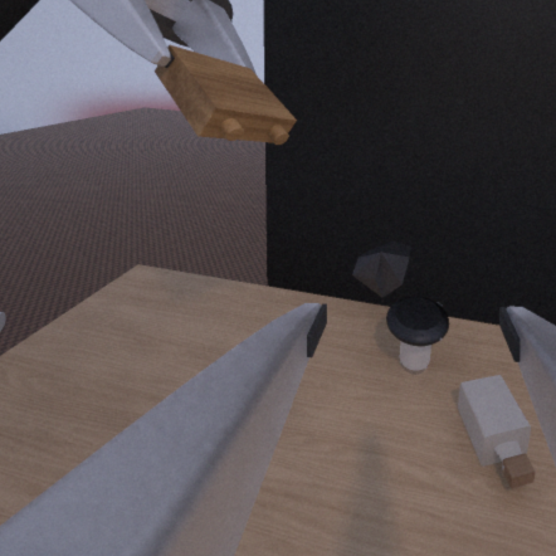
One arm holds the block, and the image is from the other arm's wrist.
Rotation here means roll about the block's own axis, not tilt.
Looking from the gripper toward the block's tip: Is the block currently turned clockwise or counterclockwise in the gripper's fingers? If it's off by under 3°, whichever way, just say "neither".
clockwise
